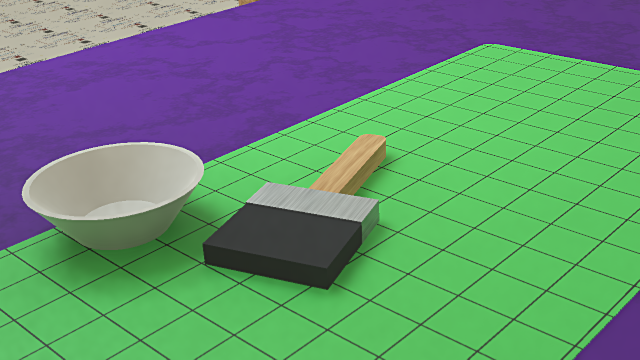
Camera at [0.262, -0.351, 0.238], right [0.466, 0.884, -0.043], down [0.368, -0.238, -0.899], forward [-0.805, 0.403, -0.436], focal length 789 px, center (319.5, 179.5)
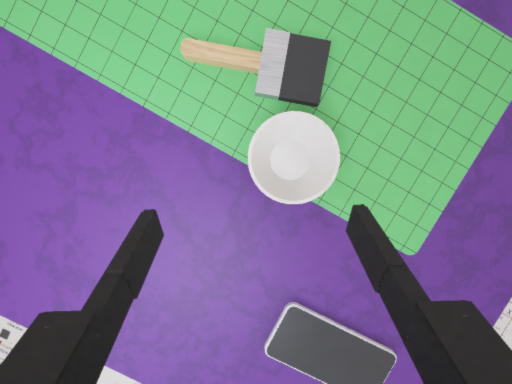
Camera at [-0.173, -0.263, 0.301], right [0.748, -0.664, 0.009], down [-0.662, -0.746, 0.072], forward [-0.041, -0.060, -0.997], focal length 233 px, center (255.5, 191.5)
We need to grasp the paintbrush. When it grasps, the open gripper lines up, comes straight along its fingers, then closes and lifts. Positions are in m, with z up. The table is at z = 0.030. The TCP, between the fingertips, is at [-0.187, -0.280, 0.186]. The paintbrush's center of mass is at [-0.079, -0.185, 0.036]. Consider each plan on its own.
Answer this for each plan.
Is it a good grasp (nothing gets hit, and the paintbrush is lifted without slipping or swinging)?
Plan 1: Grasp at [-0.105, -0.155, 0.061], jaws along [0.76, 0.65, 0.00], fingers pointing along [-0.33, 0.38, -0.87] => No.
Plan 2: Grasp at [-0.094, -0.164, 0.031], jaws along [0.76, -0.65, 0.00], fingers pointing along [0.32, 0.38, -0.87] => No.
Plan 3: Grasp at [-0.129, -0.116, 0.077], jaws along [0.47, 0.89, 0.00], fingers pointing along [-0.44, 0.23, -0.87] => No.
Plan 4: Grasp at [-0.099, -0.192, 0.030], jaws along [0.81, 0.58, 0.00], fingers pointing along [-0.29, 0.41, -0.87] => No.
